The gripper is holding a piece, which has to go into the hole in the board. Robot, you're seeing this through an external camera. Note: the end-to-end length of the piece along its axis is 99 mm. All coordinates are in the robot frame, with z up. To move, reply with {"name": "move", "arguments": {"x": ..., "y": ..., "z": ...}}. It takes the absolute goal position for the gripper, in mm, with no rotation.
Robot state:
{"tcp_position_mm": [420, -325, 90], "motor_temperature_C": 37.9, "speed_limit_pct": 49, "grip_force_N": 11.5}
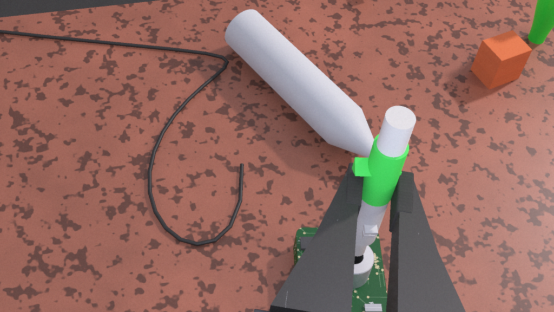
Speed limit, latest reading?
49%
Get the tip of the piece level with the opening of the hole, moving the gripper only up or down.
{"name": "move", "arguments": {"x": 420, "y": -325, "z": 83}}
